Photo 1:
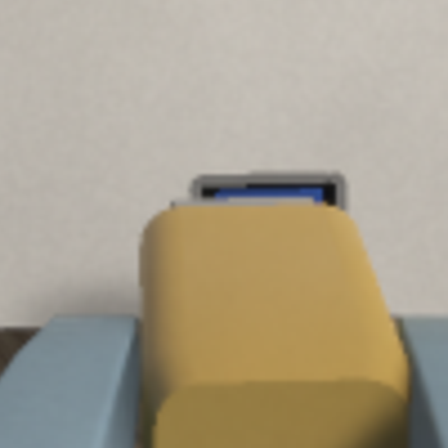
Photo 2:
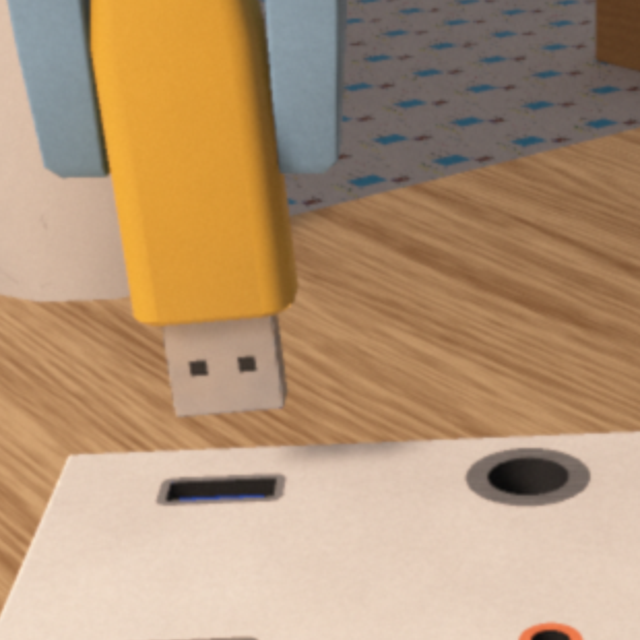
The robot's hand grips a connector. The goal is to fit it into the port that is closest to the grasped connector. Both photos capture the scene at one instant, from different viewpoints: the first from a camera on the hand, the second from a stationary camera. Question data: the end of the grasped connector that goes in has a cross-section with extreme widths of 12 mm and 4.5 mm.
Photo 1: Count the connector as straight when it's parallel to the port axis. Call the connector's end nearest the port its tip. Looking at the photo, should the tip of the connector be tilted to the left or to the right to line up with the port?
To the right.
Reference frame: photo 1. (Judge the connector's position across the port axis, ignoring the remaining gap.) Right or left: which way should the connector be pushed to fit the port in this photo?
It should be pushed to the right.
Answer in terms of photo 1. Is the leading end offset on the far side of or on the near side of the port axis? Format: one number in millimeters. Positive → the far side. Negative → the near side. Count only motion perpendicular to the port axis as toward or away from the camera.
-2
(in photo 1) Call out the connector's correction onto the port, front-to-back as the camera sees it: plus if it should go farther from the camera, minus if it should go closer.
+2 mm
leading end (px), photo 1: [242, 222]
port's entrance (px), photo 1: [269, 209]
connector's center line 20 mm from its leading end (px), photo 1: [256, 300]
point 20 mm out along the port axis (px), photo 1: [268, 278]
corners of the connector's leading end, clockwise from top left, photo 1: [170, 198], [313, 195], [312, 246], [171, 249]
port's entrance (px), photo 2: [221, 489]
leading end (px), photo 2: [232, 404]
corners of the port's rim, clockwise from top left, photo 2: [170, 482], [277, 477], [274, 497], [164, 501]
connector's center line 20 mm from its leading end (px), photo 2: [208, 236]
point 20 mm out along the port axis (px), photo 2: [209, 328]
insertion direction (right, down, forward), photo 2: [0.00, 0.95, 0.32]
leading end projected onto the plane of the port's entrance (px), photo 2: [239, 498]
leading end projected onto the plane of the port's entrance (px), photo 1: [244, 185]
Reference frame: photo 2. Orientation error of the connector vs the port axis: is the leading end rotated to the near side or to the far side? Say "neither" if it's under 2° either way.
neither
